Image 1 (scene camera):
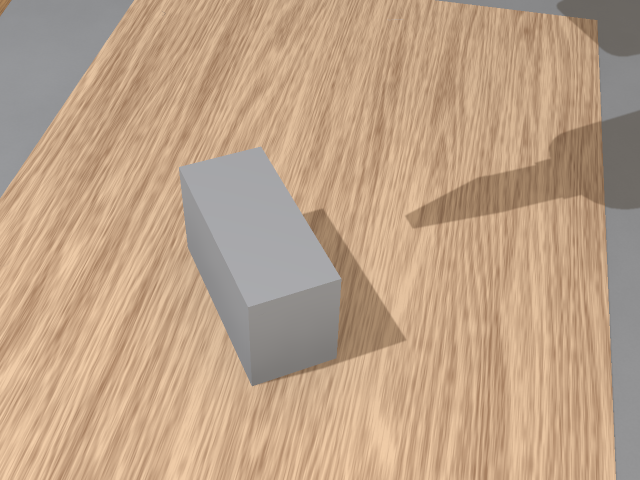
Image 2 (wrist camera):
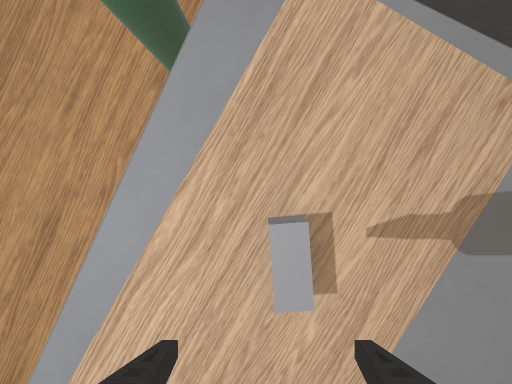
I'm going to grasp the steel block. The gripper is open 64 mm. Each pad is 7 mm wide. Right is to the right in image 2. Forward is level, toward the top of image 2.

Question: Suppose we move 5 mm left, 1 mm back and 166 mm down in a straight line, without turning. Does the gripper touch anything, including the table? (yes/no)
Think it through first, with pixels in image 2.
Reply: Path of the gripper's tip: [265, 348] to [258, 248]
Height above the table: 189 mm to 23 mm
After 150 mm, a finger hits the steel block at [301, 249].
Answer: yes
